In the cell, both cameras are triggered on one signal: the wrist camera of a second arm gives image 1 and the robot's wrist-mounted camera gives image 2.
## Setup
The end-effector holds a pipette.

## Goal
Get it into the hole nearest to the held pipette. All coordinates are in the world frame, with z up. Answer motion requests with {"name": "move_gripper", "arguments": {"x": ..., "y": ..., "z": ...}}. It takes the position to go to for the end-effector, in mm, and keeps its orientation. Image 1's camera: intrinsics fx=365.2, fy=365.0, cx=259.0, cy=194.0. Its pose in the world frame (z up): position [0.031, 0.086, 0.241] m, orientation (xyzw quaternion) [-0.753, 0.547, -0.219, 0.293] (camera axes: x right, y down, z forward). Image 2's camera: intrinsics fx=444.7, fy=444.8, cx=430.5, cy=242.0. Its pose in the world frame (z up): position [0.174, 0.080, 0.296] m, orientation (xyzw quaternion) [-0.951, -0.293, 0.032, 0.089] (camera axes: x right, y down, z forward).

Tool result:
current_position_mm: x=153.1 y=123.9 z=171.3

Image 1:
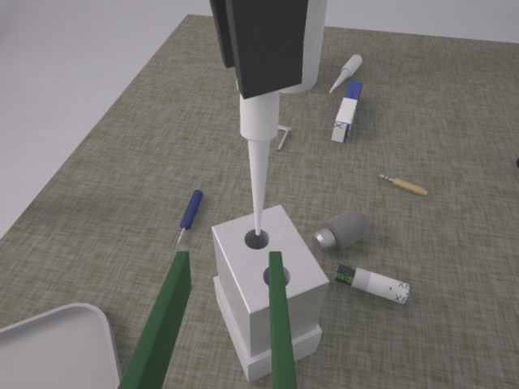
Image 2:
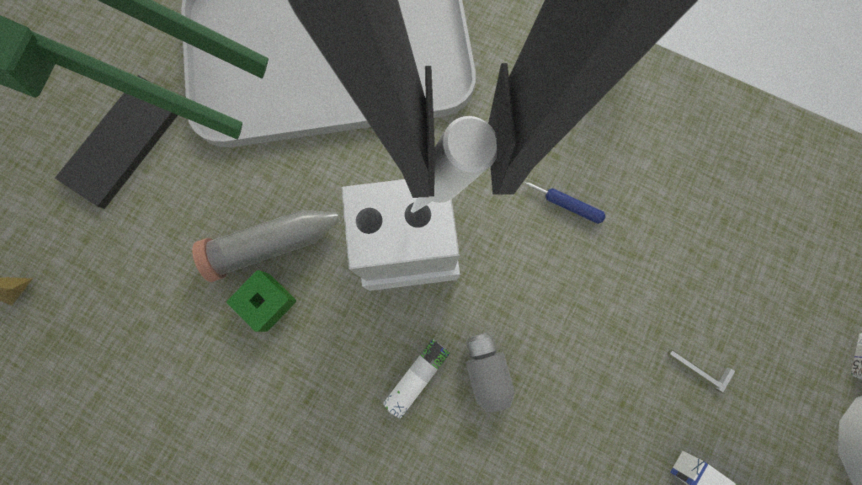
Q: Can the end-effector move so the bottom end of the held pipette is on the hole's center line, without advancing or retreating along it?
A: {"name": "move_gripper", "arguments": {"x": 154.9, "y": 124.9, "z": 171.3}}
